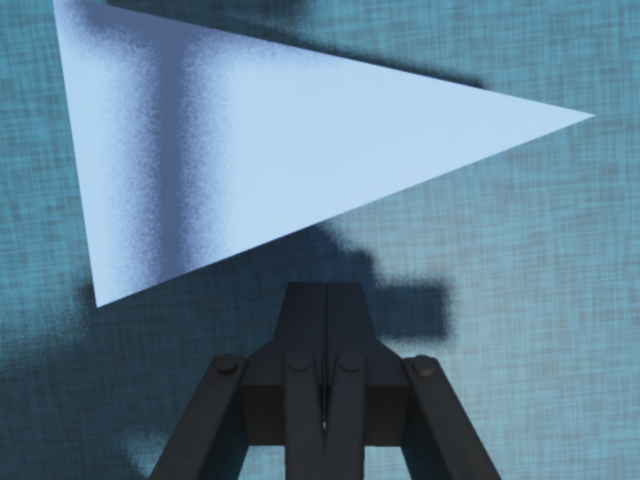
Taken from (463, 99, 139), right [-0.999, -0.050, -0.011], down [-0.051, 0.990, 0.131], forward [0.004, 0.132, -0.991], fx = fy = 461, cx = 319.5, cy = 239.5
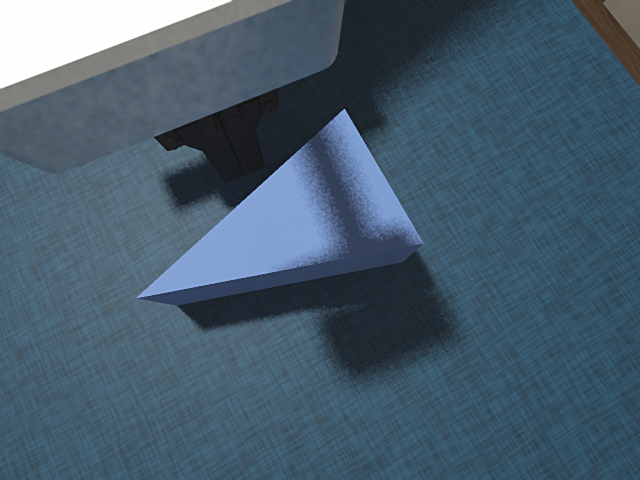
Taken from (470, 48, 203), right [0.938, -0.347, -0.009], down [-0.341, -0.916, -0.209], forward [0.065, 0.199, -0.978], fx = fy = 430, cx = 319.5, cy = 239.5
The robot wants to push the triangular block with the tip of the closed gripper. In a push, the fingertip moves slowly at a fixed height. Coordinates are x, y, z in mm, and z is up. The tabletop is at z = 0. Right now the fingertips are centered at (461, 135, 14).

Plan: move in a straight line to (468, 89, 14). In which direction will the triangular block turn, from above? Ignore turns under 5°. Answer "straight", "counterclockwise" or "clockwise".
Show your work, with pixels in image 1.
The push goes from (324, 310) to (307, 142).
In image 1, it goes mostly up.
The center of mass is at (261, 150). Projected to the push's height, it's at (265, 151).
The push's line passes right of the center of mass.
Pushing up, right of the center of mass, turns it counterclockwise.
Answer: counterclockwise
